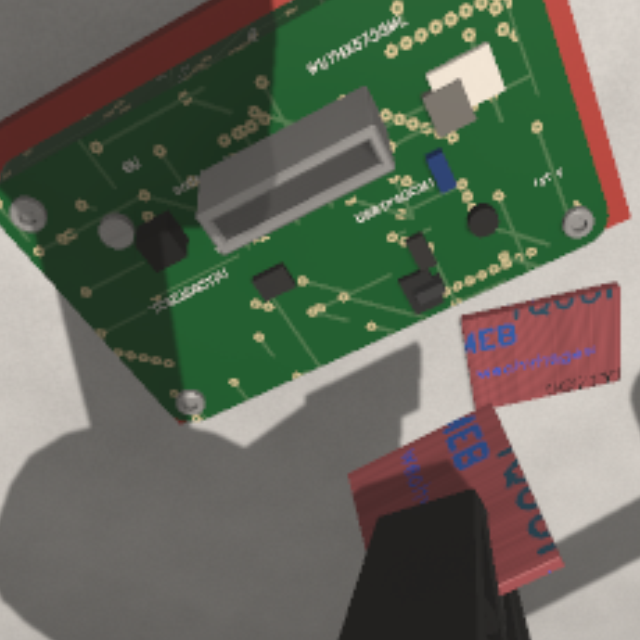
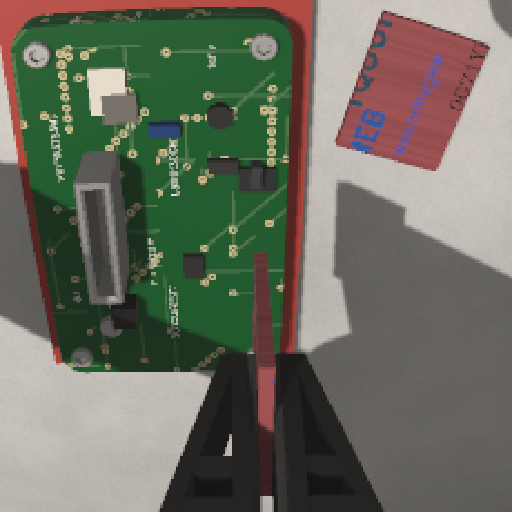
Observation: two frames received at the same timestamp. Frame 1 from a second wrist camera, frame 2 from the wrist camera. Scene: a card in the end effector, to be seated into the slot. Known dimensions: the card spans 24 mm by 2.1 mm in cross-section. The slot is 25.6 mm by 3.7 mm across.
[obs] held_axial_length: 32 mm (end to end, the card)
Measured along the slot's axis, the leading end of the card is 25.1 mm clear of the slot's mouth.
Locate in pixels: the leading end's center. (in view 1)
(420, 442)
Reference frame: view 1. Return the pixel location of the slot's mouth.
(295, 194)
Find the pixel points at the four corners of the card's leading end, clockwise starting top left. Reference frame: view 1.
(347, 473), (490, 401), (495, 411), (353, 481)
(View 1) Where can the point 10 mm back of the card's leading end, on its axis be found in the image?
(435, 486)
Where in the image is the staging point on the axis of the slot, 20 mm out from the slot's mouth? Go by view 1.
(300, 268)
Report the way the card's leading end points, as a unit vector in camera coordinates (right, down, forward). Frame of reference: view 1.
[-0.21, -0.69, 0.69]
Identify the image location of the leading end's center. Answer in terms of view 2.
(259, 313)
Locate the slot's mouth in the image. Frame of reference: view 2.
(99, 247)
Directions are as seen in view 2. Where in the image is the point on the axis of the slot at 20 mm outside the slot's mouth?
(85, 308)
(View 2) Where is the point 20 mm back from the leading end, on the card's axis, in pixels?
(263, 385)
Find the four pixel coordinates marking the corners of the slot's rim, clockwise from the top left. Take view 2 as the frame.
(83, 192), (102, 191), (114, 297), (97, 298)
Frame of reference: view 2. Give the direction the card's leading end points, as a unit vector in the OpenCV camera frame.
[-0.01, -0.62, 0.79]
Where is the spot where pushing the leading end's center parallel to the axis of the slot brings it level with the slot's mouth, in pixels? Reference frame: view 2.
(254, 234)
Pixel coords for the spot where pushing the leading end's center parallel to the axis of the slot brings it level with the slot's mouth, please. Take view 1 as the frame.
(401, 342)
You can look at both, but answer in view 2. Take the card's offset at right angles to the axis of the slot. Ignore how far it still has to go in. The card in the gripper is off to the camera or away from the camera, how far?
To the camera, 6.3 mm.
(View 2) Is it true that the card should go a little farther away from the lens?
Yes
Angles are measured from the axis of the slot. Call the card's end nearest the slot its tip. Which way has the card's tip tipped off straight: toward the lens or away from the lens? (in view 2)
Away from the lens, by 5°.
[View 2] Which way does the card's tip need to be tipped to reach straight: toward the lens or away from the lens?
Toward the lens, by 5°.
